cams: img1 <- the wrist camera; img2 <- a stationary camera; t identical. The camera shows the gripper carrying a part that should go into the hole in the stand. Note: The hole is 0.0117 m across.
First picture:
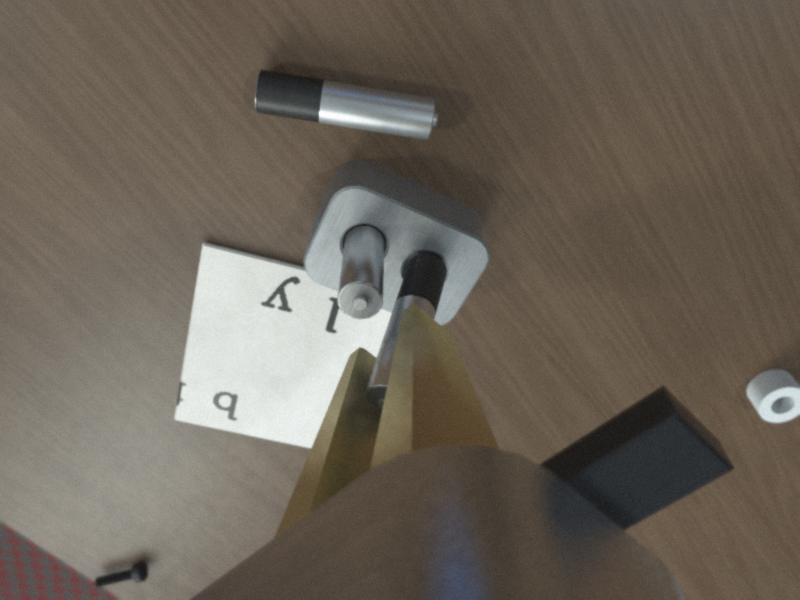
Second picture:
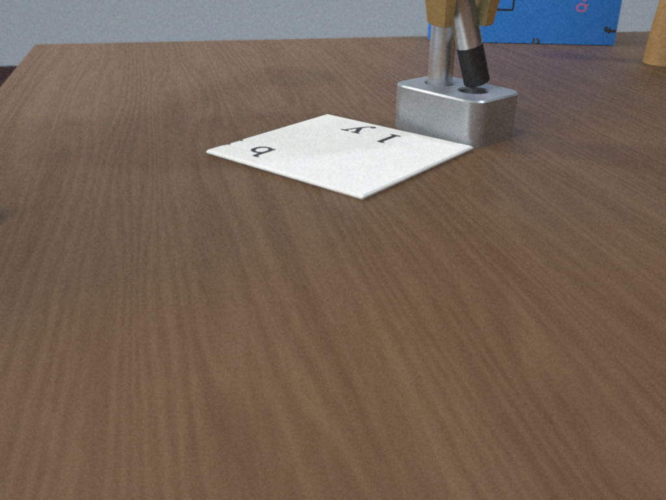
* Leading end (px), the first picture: (427, 268)
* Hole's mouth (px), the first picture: (424, 270)
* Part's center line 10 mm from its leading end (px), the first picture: (419, 294)
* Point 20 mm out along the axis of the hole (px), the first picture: (428, 312)
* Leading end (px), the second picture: (477, 82)
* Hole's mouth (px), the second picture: (473, 90)
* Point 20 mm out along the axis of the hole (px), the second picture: (478, 39)
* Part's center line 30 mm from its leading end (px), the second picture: (462, 9)
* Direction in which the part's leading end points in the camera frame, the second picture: [0.29, 0.81, 0.51]
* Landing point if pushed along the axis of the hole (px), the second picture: (476, 89)
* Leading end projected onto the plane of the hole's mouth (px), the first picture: (427, 262)
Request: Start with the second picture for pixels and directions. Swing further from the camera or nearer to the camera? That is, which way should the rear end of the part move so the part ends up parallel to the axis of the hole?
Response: Further
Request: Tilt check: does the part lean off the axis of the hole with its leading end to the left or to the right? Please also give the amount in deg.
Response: Right, 16.0°
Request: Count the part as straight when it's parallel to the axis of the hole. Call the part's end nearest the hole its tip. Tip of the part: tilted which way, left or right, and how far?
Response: 16.0° to the right
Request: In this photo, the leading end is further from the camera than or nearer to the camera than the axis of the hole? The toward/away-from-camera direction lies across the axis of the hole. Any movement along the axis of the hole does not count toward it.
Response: Further
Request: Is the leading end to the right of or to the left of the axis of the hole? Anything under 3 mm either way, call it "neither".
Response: neither
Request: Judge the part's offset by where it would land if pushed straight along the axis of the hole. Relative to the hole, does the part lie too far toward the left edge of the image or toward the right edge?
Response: It lies too far toward the right edge.
